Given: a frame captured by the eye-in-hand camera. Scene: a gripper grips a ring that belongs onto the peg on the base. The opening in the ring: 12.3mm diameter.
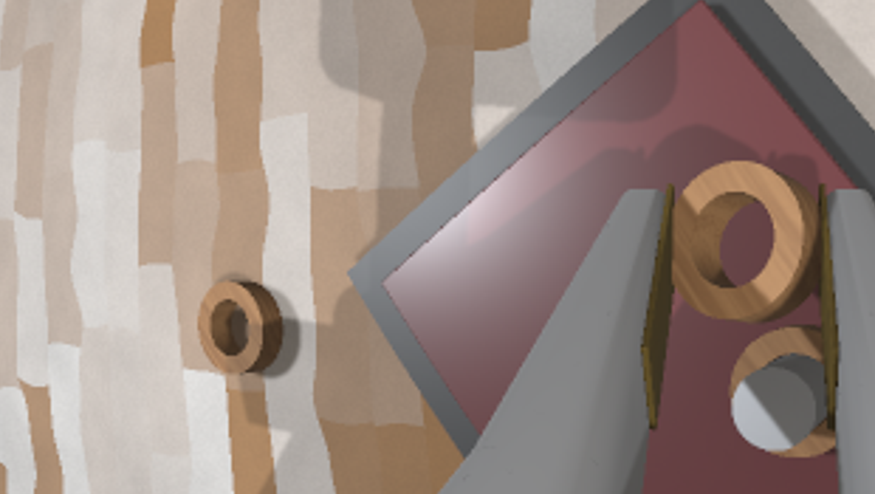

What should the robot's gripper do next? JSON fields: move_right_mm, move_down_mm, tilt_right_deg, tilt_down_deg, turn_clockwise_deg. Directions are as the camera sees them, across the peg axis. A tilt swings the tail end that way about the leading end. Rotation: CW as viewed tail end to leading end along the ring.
{"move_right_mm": 1.0, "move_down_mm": 22.3, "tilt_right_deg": 16, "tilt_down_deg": 7, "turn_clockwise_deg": 0}

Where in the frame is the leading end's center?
(759, 247)

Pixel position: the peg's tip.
(773, 409)

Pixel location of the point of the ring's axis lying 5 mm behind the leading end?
(740, 241)

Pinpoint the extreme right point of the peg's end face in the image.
(816, 410)

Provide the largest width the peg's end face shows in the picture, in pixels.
85 px

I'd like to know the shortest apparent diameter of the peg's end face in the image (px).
82 px

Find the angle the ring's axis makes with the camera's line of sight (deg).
30°

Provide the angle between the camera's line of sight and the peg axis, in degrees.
15°

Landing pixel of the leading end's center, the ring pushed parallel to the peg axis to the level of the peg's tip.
(766, 247)

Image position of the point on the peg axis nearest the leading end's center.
(767, 414)

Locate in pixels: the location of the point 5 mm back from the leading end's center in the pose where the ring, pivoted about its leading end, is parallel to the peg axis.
(750, 246)

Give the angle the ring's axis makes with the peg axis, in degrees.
18°
